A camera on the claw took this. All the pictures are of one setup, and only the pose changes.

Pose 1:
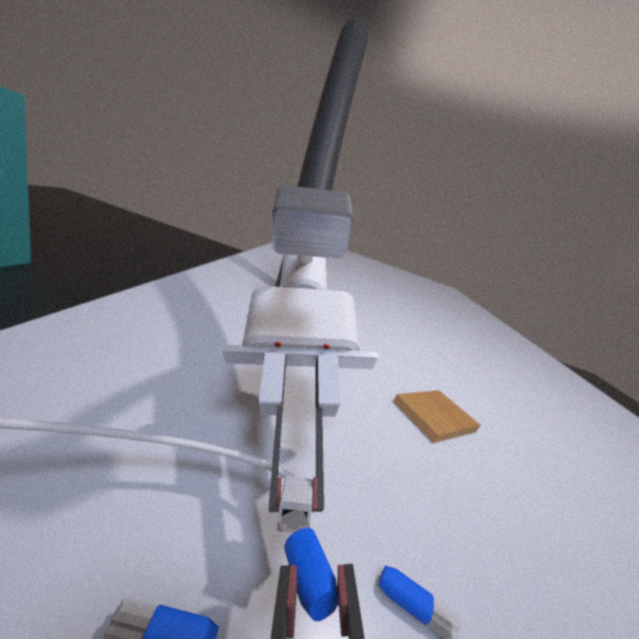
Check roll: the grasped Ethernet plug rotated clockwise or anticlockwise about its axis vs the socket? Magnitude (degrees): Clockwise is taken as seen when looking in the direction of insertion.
anticlockwise, 22°

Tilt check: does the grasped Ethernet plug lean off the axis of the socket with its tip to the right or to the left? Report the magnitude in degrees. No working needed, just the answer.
left, 19°

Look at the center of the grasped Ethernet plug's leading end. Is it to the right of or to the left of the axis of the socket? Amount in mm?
left, 1.4 mm

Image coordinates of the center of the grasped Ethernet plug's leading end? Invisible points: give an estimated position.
(291, 518)

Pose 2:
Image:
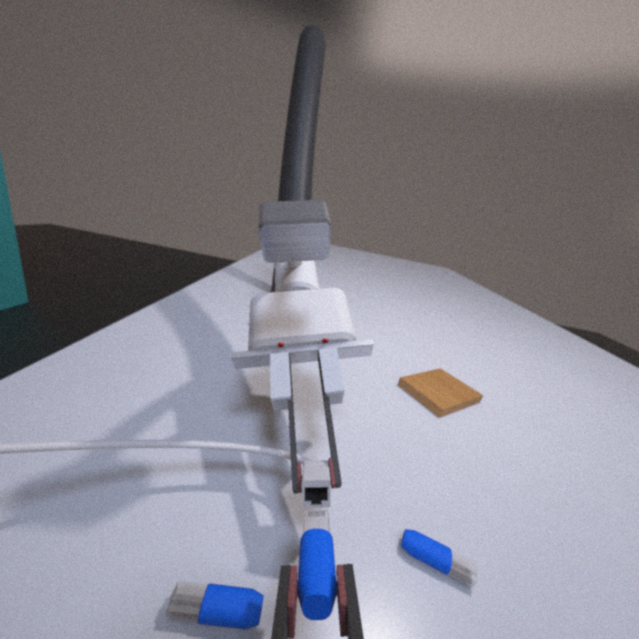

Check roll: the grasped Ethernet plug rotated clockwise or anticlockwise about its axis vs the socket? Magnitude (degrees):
0°

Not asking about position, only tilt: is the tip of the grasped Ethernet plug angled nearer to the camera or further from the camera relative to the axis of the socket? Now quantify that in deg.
0°

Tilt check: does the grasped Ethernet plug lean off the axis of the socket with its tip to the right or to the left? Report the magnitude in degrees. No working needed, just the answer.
0°

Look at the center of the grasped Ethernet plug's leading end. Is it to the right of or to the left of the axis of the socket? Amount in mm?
0.0 mm

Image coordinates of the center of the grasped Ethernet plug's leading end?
(316, 517)

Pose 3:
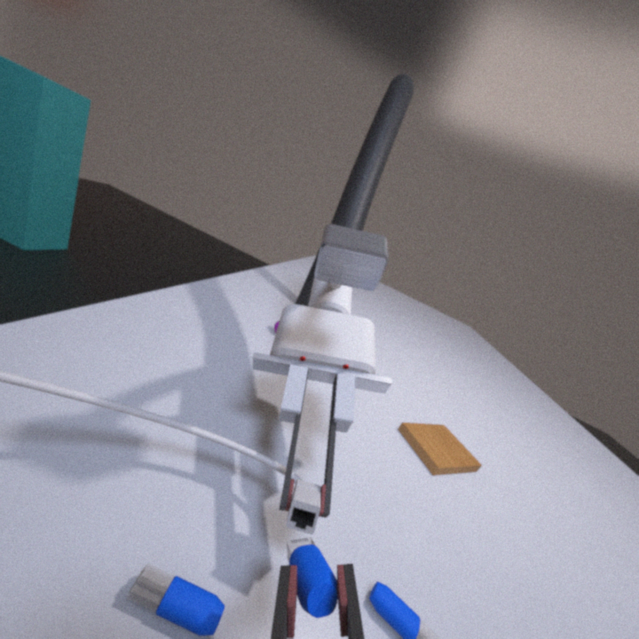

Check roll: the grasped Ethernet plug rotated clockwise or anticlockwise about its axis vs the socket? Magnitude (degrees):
anticlockwise, 16°

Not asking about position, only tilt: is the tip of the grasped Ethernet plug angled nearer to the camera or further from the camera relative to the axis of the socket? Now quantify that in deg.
further, 17°

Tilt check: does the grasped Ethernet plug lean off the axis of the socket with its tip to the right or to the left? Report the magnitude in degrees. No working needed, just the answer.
left, 13°

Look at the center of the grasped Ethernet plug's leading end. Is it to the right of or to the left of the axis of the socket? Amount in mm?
left, 0.3 mm

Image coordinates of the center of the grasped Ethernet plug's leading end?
(299, 546)

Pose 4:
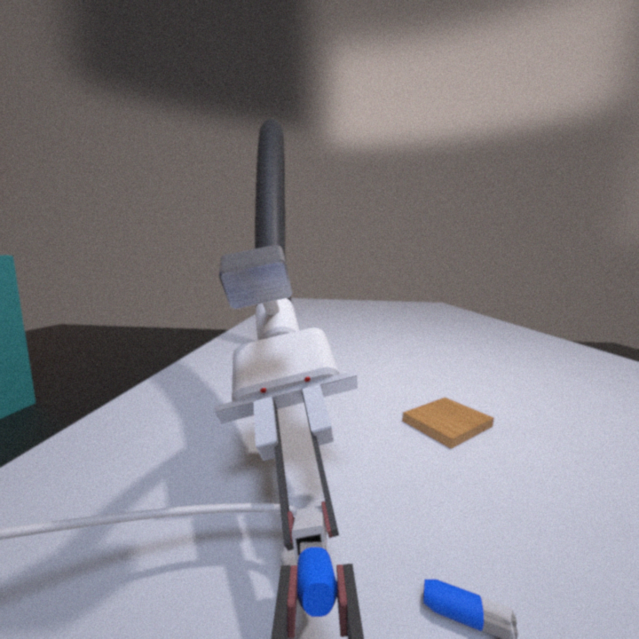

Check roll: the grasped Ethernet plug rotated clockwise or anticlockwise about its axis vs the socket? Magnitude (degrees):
clockwise, 9°

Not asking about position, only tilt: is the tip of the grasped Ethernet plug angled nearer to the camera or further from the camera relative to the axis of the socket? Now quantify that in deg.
further, 11°

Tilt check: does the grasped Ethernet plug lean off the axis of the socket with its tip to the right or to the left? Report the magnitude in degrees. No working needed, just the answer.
left, 4°

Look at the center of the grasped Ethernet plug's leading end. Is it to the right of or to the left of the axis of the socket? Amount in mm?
right, 1.9 mm

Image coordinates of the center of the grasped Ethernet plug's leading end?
(312, 550)

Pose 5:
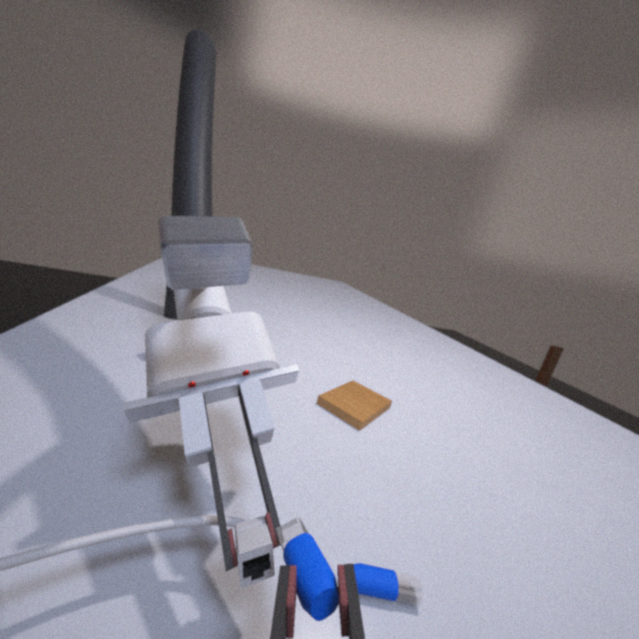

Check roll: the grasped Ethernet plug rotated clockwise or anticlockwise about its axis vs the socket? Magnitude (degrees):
anticlockwise, 9°

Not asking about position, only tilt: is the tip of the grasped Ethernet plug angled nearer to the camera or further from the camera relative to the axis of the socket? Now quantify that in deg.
further, 1°

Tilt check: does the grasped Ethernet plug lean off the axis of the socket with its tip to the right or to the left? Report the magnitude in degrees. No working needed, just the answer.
left, 2°

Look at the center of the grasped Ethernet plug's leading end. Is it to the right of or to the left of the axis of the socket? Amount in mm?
right, 18.0 mm

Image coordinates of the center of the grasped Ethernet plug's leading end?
(289, 528)

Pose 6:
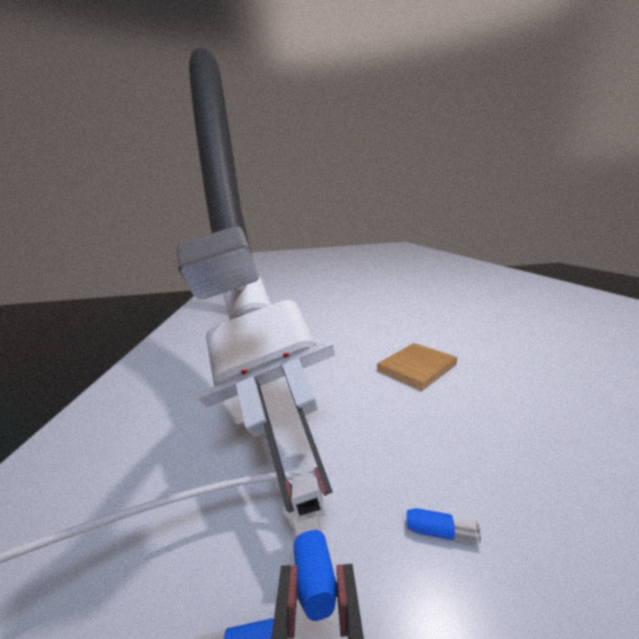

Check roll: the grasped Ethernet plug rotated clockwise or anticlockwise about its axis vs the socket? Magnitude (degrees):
clockwise, 7°

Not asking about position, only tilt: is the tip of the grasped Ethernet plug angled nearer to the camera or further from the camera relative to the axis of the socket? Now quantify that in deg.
further, 1°

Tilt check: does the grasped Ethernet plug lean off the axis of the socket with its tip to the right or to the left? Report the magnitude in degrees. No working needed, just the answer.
left, 5°

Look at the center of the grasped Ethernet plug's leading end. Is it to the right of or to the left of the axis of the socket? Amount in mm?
left, 1.7 mm

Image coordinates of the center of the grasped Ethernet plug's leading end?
(305, 521)

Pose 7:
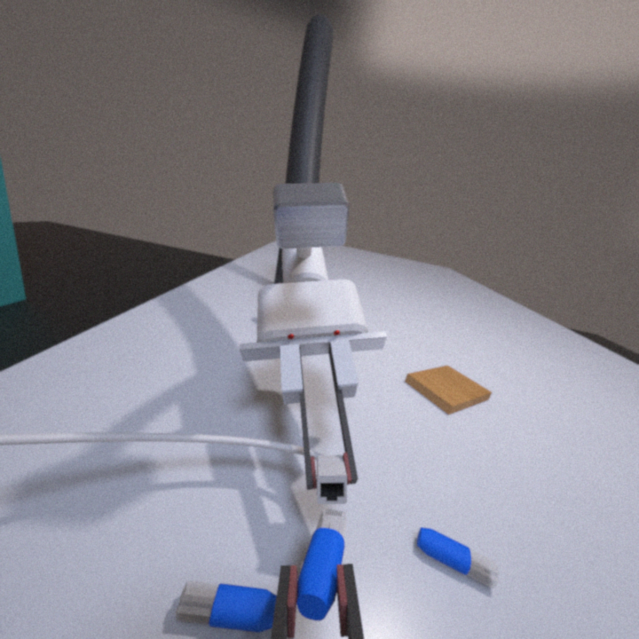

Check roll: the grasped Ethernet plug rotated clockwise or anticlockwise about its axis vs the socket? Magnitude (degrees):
0°

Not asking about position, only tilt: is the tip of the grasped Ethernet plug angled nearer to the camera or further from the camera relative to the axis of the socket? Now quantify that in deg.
0°

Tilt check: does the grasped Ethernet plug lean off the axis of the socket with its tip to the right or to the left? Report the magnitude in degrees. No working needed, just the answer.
right, 14°

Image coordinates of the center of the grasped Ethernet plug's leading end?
(334, 516)

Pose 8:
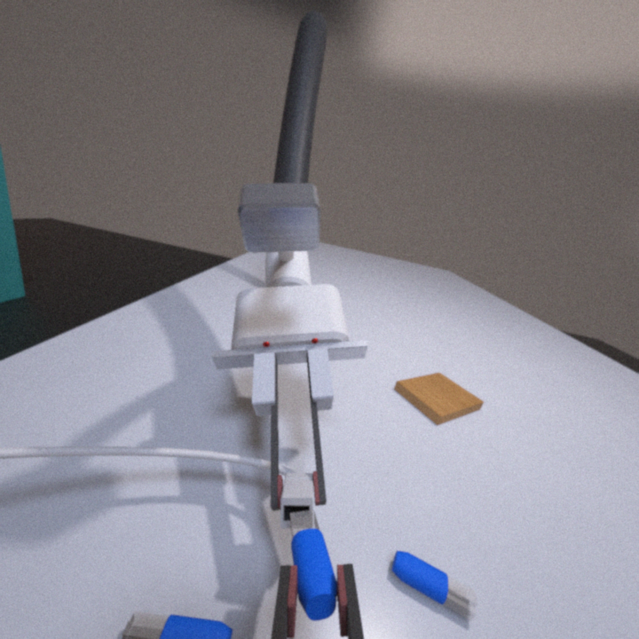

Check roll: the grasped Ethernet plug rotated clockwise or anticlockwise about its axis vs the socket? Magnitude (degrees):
anticlockwise, 1°

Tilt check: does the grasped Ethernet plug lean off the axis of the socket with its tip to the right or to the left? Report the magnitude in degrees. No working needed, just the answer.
left, 11°

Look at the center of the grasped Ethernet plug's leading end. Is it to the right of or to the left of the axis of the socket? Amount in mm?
right, 2.8 mm

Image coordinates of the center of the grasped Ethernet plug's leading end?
(302, 517)
